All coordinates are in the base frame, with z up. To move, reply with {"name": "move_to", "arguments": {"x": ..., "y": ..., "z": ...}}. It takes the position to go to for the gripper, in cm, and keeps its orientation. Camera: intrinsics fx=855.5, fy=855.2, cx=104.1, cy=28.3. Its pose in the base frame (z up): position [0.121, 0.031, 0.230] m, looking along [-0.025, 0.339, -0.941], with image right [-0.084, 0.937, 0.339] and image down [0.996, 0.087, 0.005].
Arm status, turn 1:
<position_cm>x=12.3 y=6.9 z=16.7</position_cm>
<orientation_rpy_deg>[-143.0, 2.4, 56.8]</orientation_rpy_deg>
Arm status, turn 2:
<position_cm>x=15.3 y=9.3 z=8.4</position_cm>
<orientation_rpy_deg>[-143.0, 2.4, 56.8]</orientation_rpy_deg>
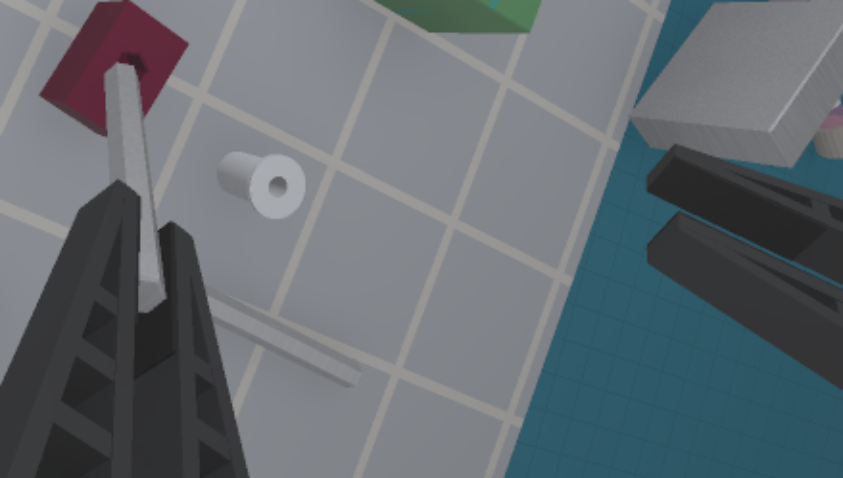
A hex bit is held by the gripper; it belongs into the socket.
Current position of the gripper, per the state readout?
x=15.3 y=9.3 z=8.4
